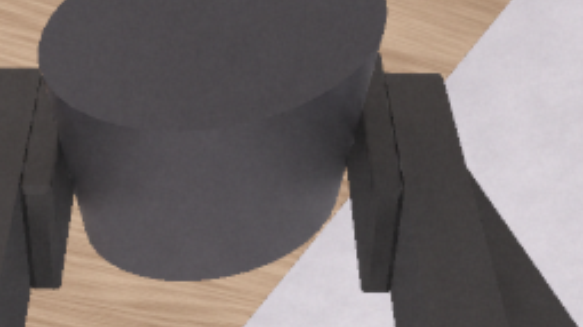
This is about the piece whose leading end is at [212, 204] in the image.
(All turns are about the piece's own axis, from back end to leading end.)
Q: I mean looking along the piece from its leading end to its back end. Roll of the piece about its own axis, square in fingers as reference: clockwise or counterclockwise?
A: clockwise
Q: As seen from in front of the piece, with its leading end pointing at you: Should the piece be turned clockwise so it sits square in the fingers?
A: no
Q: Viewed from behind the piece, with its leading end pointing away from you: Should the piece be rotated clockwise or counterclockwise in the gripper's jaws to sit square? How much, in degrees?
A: 13° clockwise
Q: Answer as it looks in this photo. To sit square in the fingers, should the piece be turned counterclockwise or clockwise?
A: clockwise
